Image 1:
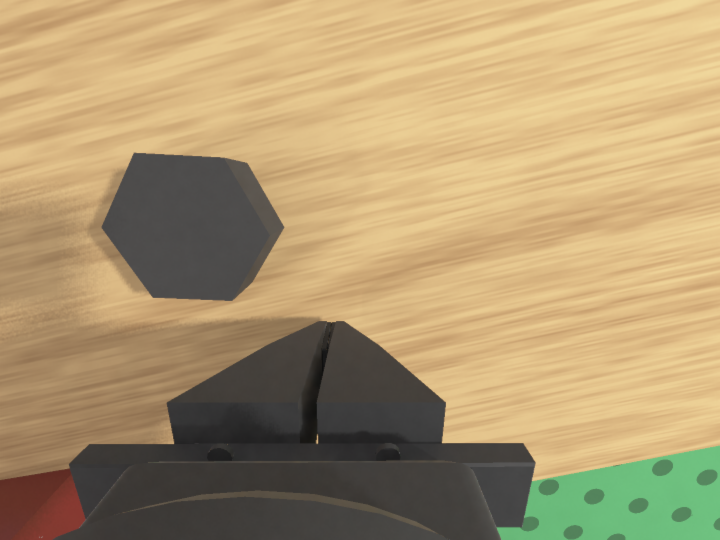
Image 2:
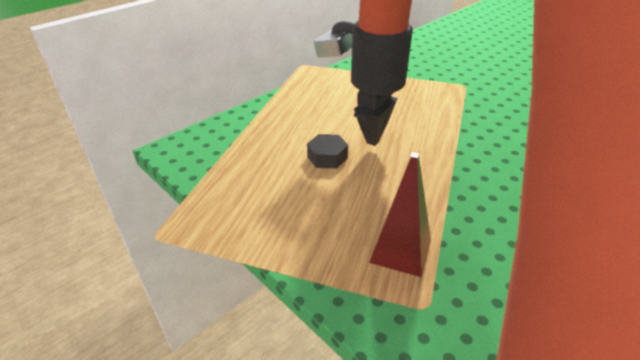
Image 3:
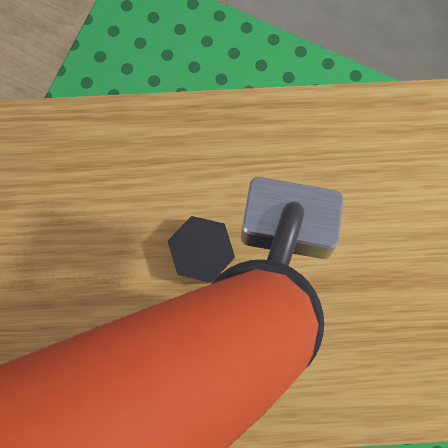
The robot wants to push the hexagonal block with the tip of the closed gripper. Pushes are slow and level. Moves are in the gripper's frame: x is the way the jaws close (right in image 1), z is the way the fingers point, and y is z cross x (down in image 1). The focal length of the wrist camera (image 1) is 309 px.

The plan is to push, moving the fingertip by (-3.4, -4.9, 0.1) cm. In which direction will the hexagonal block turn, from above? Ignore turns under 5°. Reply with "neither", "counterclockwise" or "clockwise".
counterclockwise

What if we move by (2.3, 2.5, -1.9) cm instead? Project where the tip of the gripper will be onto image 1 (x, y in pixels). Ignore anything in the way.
(387, 414)

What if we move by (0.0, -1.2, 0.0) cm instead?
(331, 310)

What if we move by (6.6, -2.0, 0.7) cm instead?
(480, 287)

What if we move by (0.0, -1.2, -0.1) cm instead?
(331, 309)

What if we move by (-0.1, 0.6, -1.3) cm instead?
(326, 363)
